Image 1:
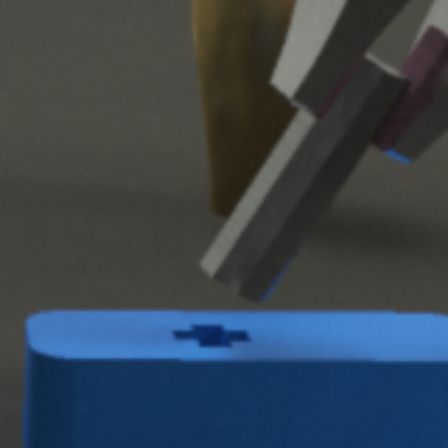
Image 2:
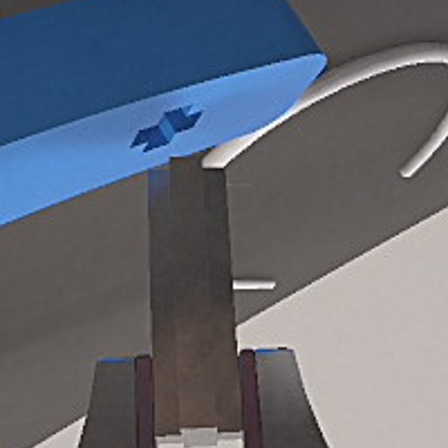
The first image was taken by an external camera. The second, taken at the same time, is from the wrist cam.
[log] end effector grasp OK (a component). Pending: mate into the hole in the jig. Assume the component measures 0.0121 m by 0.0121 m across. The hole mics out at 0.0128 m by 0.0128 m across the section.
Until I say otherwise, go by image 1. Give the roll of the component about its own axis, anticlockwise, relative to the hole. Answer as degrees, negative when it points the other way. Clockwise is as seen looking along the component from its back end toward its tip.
20
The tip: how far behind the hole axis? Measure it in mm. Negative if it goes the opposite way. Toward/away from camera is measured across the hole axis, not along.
-1.6
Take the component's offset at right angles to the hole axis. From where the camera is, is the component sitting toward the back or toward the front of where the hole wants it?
front
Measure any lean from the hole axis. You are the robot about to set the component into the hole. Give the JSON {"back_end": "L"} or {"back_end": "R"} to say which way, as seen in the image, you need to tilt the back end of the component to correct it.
{"back_end": "L"}
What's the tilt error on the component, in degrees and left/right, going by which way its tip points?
29° left
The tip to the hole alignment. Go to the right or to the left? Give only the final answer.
left
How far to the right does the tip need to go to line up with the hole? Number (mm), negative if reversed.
-2.9
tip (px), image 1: (232, 283)
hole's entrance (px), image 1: (211, 335)
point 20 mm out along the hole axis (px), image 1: (219, 221)
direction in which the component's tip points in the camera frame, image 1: [-0.48, 0.78, 0.40]
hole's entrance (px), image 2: (166, 129)
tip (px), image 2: (186, 176)
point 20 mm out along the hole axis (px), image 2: (226, 229)
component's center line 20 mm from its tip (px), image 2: (191, 291)
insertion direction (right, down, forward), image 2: [-0.50, -0.87, 0.00]
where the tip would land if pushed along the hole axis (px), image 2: (157, 126)
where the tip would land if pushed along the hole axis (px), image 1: (228, 339)
